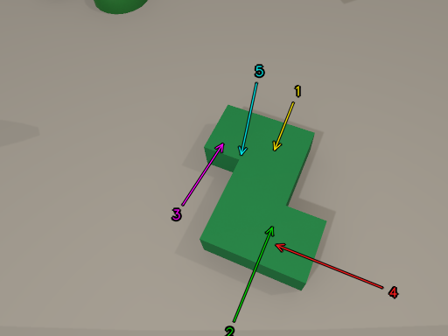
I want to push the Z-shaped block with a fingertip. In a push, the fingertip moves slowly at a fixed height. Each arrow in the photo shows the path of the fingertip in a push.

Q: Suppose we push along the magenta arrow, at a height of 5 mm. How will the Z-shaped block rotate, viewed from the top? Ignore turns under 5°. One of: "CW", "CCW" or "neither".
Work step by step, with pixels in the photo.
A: The push goes from (182, 204) to (222, 144).
In the photo, it goes mostly up.
The center of mass is at (261, 189).
The push's line passes left of the center of mass.
Pushing up, left of the center of mass, turns it clockwise.
Answer: CW
